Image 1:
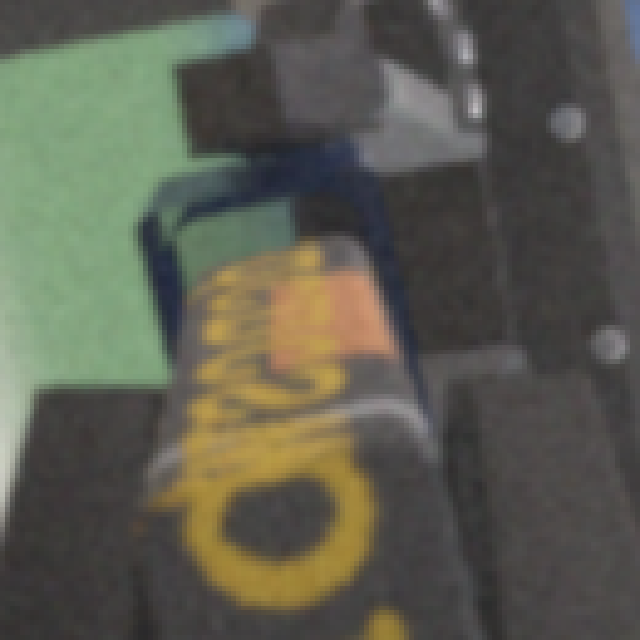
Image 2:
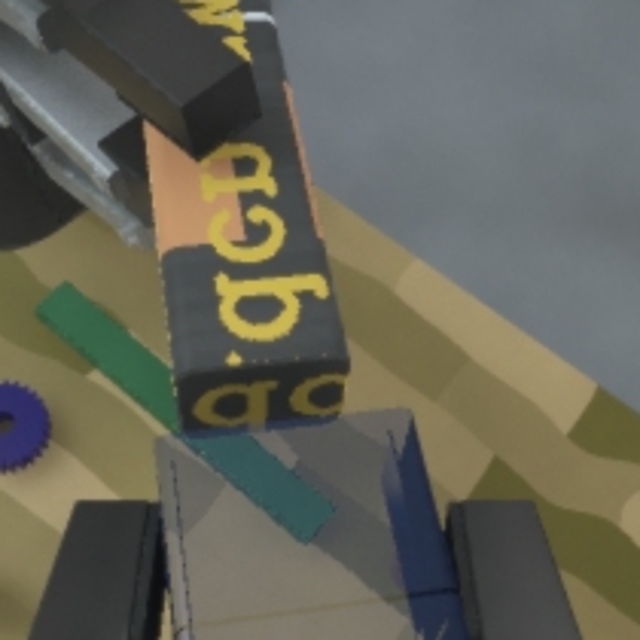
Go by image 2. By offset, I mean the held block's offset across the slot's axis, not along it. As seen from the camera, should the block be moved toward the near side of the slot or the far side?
far
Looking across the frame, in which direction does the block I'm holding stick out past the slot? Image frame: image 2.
To the left.
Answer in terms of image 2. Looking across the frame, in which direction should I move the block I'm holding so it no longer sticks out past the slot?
To the right.
